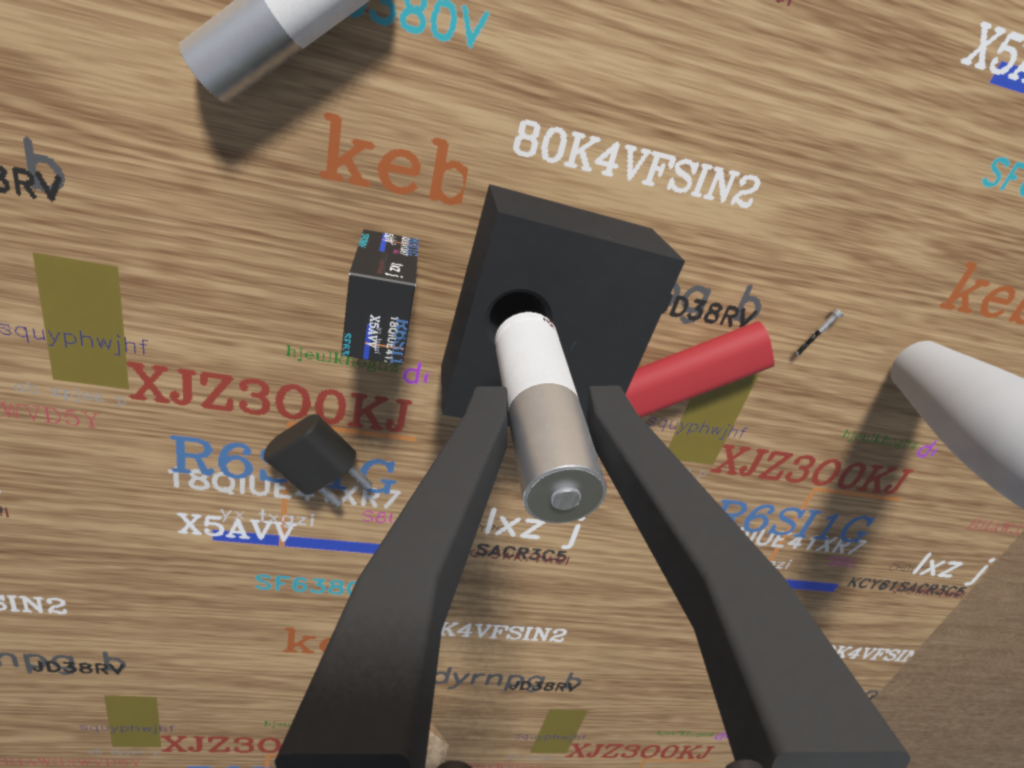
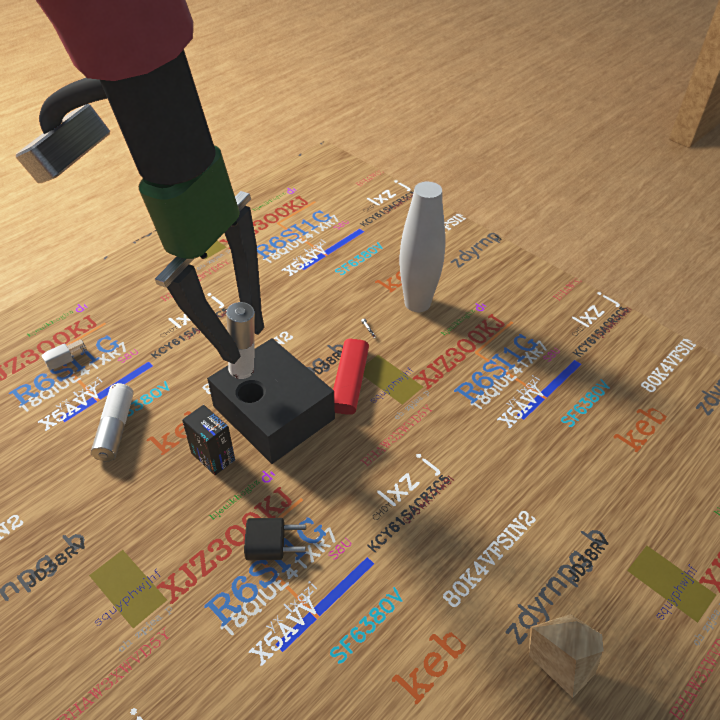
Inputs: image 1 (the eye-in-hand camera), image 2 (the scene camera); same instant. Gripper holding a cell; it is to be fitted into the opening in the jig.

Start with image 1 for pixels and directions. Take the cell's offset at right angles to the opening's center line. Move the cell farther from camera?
Yes

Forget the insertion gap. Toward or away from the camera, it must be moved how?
Away from the camera

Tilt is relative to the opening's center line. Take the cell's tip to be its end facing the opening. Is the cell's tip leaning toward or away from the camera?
It's leaning toward the camera.

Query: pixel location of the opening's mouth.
(518, 321)

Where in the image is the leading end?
(525, 338)

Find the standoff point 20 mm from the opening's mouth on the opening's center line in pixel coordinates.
(525, 345)

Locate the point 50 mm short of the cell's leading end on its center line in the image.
(551, 440)

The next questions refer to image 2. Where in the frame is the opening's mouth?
(250, 391)

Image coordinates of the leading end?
(241, 369)

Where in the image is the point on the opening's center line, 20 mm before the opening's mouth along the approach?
(248, 376)

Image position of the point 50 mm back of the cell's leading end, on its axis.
(240, 329)

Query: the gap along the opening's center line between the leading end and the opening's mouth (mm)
25.9 mm

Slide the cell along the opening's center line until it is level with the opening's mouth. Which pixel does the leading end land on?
(244, 389)

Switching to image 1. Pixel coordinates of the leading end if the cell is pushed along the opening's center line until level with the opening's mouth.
(516, 307)

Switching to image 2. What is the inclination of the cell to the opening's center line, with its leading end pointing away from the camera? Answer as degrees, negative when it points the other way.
+4
